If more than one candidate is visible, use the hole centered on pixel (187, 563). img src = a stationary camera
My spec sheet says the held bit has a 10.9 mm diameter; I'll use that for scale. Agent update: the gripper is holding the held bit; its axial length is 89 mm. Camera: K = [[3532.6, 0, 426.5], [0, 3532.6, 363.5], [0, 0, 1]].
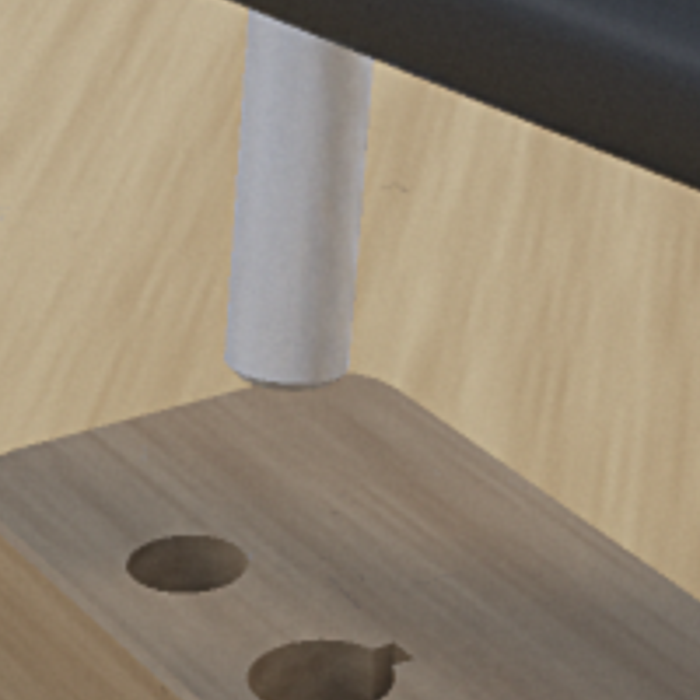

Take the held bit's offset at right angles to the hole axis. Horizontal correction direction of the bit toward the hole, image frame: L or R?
L
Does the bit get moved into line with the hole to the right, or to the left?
left
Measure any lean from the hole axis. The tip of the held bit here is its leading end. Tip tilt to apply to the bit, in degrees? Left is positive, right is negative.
-5°
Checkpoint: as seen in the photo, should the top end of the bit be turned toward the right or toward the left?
left
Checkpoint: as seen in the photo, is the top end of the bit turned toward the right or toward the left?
right
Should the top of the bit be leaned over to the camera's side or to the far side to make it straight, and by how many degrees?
To the camera's side, 7 degrees.
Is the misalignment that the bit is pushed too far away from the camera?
No
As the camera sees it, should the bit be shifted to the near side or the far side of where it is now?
the far side
